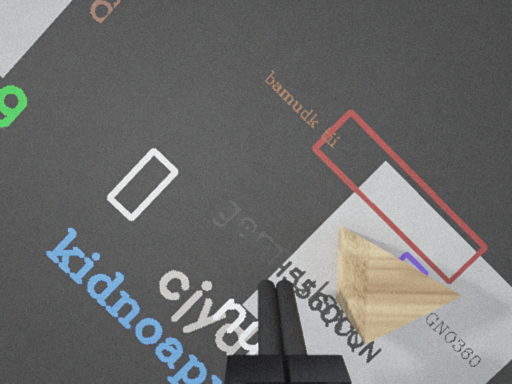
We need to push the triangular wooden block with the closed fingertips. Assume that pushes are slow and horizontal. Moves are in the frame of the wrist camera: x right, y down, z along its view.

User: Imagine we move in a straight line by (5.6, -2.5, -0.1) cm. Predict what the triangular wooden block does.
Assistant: It slides, and turns clockwise by about 45° (seen from above).
